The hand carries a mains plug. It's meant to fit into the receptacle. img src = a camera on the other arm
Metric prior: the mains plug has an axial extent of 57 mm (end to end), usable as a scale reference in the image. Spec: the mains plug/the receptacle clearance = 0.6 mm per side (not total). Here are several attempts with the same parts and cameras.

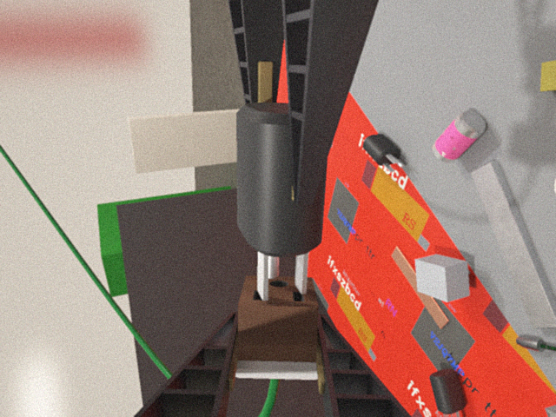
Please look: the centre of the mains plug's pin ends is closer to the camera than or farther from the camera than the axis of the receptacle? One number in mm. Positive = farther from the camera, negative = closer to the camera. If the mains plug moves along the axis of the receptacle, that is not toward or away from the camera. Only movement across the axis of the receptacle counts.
-1.7

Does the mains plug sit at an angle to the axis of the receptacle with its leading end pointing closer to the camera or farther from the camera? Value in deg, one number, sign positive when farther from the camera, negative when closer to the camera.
11

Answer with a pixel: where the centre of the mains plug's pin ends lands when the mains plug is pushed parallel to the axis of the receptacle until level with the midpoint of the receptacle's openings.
(276, 291)

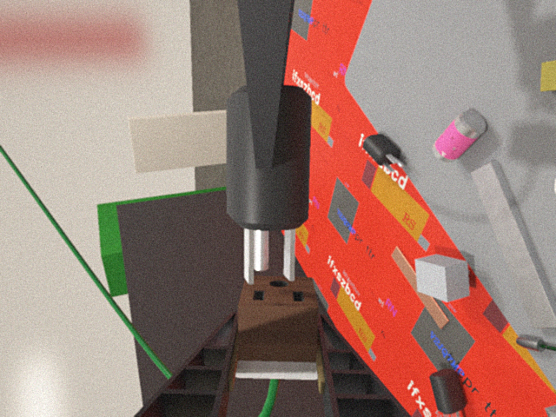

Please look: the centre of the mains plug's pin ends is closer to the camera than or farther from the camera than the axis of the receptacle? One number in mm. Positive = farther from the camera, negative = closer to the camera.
-4.8

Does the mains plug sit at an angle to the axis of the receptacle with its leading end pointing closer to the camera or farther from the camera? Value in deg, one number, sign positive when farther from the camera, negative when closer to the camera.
-1

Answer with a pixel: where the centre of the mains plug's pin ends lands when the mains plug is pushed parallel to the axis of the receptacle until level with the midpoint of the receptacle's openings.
(264, 295)

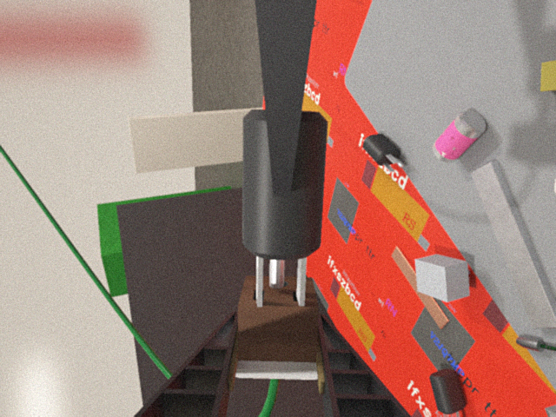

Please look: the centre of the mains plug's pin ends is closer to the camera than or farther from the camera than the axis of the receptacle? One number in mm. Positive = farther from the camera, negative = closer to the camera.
-6.4

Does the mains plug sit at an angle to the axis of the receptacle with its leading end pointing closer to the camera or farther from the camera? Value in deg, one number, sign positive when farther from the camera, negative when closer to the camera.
5

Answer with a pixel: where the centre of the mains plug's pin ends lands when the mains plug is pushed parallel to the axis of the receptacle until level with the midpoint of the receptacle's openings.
(278, 297)

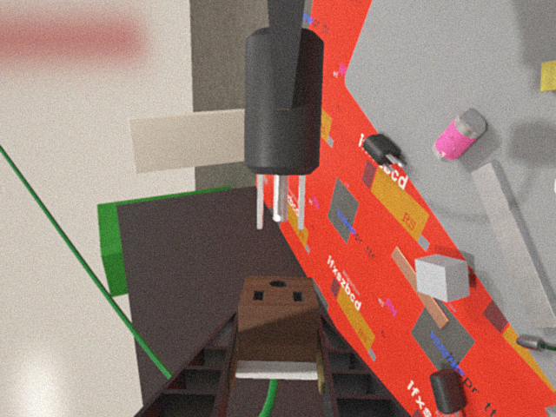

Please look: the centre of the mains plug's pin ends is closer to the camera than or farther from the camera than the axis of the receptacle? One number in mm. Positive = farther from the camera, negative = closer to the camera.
0.0

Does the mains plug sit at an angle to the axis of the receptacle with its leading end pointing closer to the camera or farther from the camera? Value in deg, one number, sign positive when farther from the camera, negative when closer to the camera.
0

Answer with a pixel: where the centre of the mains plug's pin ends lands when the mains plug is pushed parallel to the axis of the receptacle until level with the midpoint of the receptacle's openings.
(278, 289)

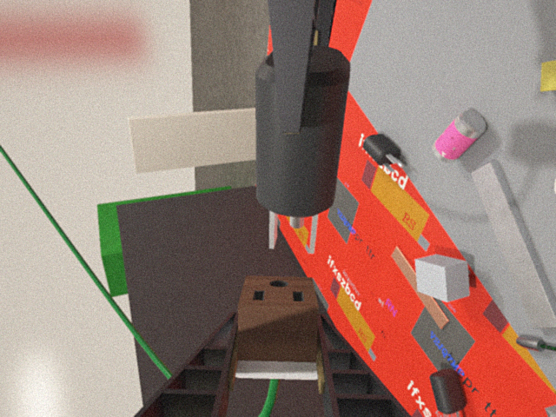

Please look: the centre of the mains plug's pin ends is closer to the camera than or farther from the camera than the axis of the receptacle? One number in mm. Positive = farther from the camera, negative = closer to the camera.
1.7

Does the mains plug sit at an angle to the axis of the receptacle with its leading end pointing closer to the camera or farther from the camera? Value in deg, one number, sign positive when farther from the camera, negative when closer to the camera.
25

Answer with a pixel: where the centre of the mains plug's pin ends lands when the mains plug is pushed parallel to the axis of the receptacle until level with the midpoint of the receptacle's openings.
(293, 288)

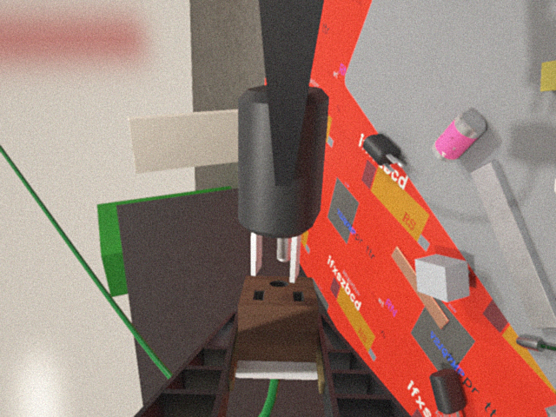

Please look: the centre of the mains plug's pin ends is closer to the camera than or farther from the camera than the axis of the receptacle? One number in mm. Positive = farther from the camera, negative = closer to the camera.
0.3

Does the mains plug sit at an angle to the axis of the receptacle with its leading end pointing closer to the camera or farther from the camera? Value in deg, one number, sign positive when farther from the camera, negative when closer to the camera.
12

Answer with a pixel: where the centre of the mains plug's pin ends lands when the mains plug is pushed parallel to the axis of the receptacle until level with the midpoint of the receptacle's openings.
(278, 289)

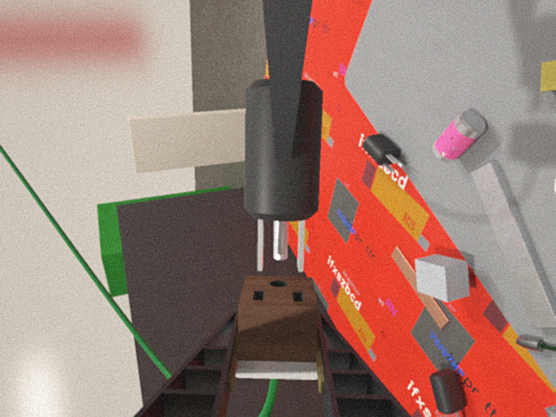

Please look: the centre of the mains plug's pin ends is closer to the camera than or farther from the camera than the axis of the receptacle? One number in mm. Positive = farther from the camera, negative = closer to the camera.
0.0

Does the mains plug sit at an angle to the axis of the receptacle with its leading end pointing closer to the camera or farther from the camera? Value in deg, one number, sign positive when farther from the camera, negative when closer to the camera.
0

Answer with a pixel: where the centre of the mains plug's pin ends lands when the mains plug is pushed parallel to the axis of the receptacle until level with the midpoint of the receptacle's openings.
(279, 289)

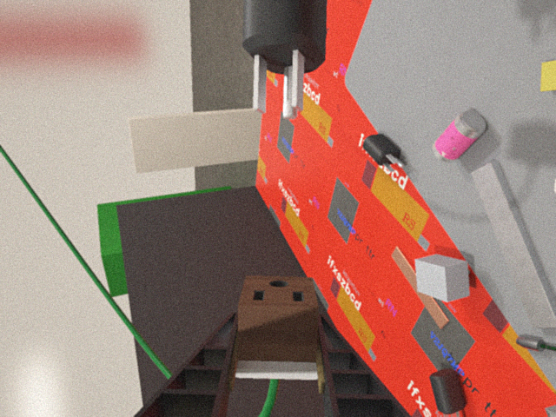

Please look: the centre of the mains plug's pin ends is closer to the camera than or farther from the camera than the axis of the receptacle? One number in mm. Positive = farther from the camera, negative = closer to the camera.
5.1

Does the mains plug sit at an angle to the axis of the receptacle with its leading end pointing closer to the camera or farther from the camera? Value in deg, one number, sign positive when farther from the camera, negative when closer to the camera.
-10

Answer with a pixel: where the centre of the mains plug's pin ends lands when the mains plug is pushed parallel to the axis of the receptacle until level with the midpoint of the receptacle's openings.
(279, 284)
